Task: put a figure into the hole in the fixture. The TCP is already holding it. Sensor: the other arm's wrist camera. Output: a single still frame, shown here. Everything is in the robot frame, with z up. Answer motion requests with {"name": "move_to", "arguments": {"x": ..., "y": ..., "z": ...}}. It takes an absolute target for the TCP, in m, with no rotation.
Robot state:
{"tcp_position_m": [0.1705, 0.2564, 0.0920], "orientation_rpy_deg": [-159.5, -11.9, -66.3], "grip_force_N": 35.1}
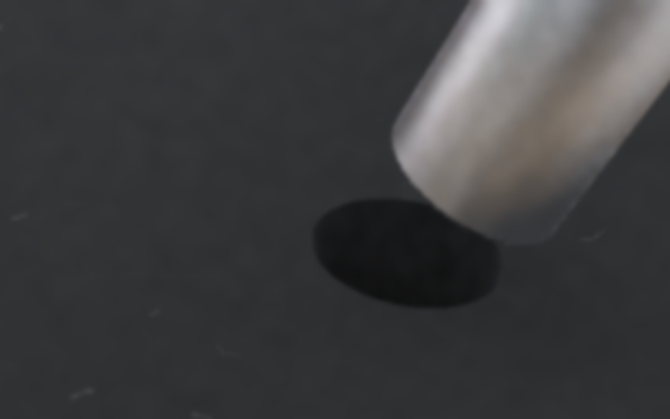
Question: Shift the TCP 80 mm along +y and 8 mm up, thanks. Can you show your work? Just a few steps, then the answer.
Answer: Now at [0.1705, 0.2564, 0.0920]
Move by [0.0000, 0.0800, 0.0080]
x: 0.1705 + 0.0000 = 0.1705
y: 0.2564 + 0.0800 = 0.3364
z: 0.0920 + 0.0080 = 0.1000
So: {"name": "move_to", "arguments": {"x": 0.1705, "y": 0.3364, "z": 0.1000}}
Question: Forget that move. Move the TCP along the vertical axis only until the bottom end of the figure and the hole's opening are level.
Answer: {"name": "move_to", "arguments": {"x": 0.1705, "y": 0.2564, "z": 0.0813}}
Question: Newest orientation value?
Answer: [-159.5, -11.9, -66.3]
